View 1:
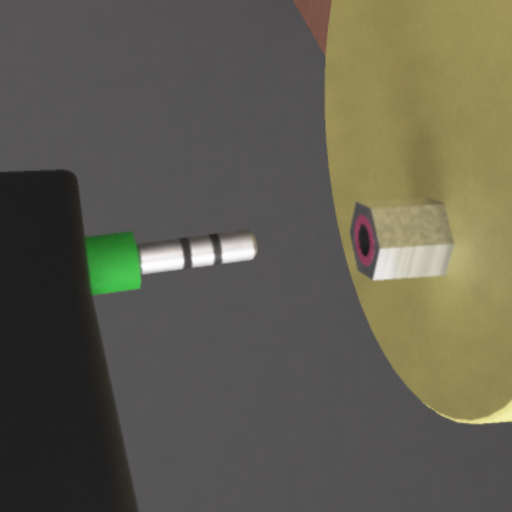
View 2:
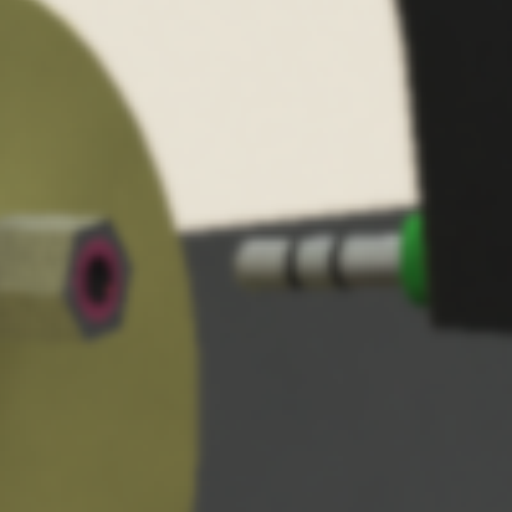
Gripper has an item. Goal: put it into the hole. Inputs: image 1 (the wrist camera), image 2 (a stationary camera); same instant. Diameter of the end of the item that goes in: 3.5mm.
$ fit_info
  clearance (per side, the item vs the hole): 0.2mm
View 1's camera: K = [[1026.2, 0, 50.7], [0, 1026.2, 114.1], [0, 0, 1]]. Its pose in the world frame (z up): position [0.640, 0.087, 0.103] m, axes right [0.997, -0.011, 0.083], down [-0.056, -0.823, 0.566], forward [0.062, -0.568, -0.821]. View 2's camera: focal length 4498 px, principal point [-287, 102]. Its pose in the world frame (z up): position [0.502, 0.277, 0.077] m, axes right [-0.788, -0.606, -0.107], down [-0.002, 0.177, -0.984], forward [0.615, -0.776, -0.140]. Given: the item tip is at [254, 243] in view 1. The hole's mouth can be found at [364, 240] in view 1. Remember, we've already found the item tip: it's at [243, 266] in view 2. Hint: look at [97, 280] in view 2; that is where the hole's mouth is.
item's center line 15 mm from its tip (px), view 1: [126, 260]
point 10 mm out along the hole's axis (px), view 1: [281, 245]
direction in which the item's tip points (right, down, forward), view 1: [0.99, -0.12, 0.07]
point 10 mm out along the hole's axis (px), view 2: [213, 283]
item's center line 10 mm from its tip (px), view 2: [369, 262]
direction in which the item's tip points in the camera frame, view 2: [-0.81, 0.05, 0.58]
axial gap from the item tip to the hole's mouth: 14.1 mm
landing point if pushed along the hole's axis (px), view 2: [78, 261]
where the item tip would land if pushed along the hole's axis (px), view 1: [372, 236]

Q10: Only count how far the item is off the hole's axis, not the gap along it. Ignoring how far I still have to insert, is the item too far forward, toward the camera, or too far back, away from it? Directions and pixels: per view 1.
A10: It's too far forward.

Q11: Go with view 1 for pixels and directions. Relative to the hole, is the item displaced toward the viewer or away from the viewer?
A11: Toward the viewer

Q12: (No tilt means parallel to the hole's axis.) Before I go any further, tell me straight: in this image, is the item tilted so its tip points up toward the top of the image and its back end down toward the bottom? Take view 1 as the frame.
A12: Yes

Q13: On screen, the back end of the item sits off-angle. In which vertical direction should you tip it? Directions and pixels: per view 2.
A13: Down

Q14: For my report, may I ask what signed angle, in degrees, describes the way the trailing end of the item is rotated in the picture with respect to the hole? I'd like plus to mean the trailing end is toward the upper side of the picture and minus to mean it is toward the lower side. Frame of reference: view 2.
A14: +3°

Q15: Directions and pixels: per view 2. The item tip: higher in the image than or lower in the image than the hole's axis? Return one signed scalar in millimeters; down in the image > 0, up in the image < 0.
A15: -1.3
